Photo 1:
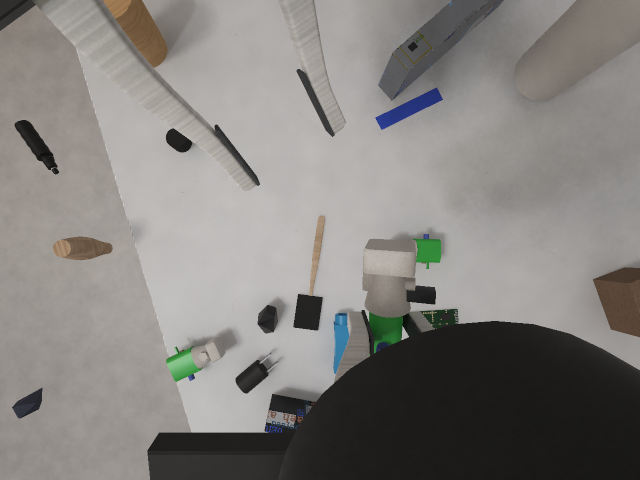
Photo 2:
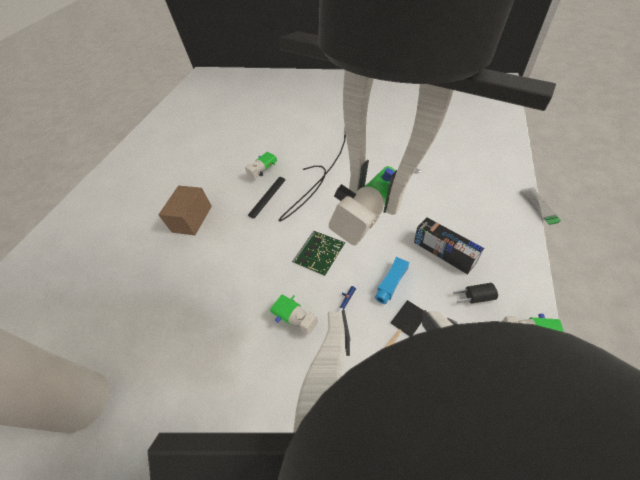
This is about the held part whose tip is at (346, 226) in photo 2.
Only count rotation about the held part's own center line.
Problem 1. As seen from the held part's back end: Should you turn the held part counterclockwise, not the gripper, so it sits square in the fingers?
No

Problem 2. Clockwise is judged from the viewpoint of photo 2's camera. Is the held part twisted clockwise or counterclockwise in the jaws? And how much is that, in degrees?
Clockwise, 15.1°

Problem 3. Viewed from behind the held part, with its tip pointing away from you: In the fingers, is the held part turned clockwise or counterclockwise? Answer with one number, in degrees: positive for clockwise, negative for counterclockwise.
-15.1
